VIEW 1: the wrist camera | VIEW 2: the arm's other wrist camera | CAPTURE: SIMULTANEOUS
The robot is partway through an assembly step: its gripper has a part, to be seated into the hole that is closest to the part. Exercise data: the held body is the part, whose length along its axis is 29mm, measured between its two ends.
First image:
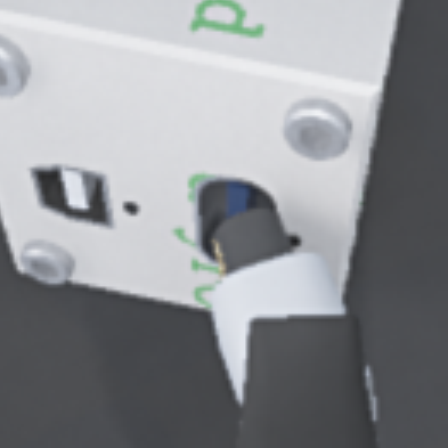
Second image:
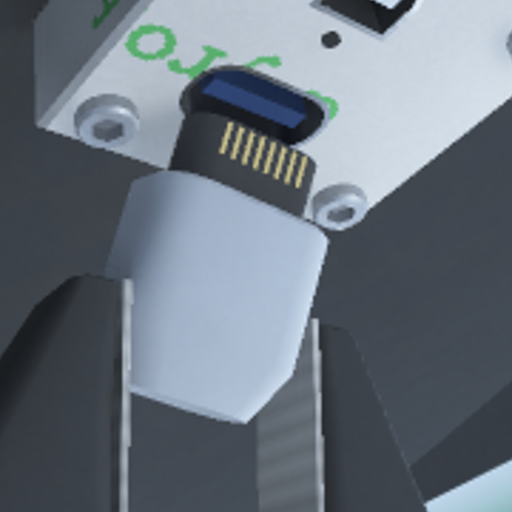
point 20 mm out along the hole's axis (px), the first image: x=195, y=371

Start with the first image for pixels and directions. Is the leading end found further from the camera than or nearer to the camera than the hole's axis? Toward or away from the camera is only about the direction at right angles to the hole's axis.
nearer
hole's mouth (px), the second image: x=256, y=109
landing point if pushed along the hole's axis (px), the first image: x=253, y=228
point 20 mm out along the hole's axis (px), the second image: x=284, y=264
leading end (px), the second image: x=251, y=141
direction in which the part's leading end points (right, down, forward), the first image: [-0.33, -0.90, 0.28]
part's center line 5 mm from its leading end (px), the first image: x=262, y=282

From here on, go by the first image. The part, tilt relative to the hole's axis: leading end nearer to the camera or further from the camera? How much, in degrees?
nearer, 2°
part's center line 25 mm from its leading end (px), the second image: x=186, y=365
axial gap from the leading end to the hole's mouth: 3 mm

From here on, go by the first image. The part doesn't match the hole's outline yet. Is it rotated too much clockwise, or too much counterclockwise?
It's rotated too much counterclockwise.

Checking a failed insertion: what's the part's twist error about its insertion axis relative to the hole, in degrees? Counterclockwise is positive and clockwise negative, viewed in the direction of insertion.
5°
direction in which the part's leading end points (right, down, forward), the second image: [0.27, -0.95, 0.14]
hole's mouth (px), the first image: x=234, y=227
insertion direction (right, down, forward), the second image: [-0.11, -0.87, 0.49]
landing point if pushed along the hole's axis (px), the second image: x=247, y=123
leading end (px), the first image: x=249, y=246

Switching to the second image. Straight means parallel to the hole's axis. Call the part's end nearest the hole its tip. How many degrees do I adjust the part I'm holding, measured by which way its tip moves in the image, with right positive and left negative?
-25°

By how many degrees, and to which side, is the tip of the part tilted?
25° to the right

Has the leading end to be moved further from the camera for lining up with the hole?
no

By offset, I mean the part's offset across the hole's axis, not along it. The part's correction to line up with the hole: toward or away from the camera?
Toward
